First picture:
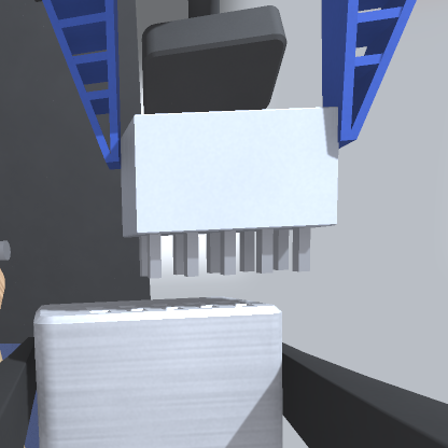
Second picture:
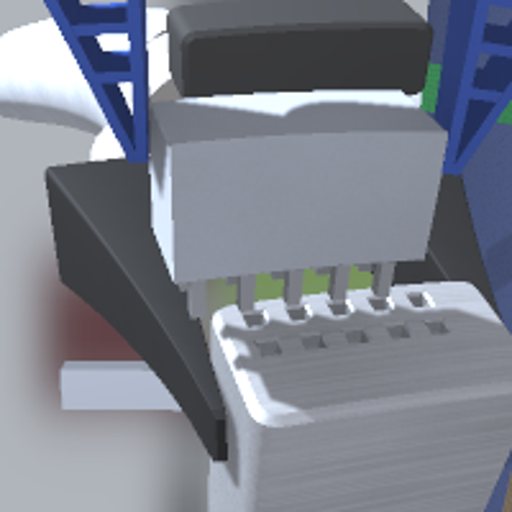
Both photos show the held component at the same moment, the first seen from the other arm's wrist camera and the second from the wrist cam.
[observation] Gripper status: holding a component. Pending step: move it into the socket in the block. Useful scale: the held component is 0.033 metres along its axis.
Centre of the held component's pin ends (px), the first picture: (220, 273)
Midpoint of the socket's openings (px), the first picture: (166, 306)
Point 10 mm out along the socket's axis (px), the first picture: (165, 263)
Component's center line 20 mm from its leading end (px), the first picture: (220, 183)
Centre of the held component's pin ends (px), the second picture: (284, 288)
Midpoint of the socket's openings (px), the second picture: (349, 320)
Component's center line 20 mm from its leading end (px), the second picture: (292, 185)
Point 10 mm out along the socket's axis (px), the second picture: (356, 276)
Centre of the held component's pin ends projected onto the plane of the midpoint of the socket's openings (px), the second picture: (281, 320)
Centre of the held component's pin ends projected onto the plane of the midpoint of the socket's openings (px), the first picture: (220, 305)

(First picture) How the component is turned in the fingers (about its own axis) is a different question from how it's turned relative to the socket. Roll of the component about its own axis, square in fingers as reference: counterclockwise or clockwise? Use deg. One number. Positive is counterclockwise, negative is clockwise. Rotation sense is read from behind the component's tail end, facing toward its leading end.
+13.4

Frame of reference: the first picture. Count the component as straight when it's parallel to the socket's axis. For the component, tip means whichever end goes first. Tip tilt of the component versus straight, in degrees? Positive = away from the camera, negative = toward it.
+1.9°

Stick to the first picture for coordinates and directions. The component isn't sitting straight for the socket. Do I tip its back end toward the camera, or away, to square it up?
Away
